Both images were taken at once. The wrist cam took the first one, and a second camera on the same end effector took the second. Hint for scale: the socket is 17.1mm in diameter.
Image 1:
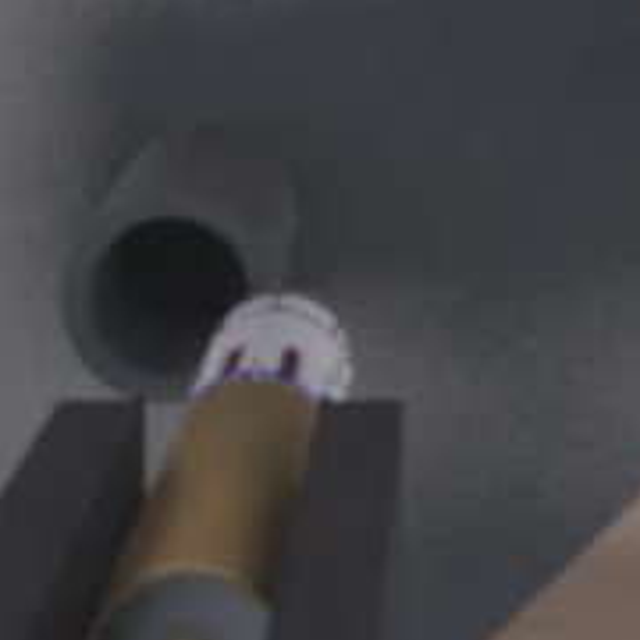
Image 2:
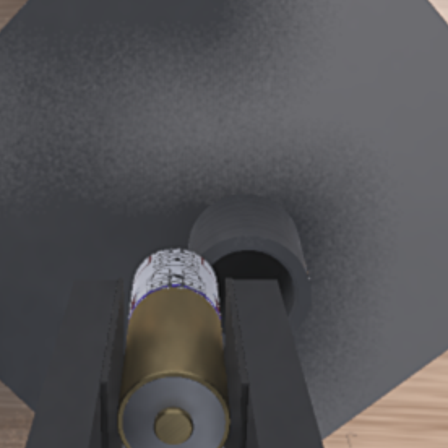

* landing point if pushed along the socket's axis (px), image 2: (176, 273)
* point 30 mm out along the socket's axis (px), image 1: (111, 427)
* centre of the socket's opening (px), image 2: (246, 296)
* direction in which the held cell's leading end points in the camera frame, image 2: [0.08, -0.40, 0.91]
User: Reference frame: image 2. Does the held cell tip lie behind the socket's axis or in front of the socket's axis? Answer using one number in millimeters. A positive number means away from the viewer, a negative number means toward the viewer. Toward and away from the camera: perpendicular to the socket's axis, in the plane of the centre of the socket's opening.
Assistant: -4.0
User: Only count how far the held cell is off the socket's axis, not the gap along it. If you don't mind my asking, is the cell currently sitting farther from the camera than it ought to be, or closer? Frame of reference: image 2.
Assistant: closer
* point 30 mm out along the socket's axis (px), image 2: (251, 366)
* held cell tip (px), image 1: (280, 362)
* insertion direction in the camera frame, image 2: [0.13, -0.41, 0.91]
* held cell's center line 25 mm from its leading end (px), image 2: (174, 344)
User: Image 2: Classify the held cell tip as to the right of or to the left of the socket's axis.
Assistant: left
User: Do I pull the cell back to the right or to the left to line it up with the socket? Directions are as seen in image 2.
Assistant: right
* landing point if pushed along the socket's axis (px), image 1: (286, 334)
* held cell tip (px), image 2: (174, 287)
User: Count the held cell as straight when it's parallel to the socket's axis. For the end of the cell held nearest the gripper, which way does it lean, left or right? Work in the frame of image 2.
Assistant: right
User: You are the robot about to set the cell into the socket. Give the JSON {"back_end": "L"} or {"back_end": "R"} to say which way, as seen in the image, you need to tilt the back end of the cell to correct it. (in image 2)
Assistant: {"back_end": "L"}
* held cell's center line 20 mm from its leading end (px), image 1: (251, 457)
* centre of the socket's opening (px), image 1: (168, 298)
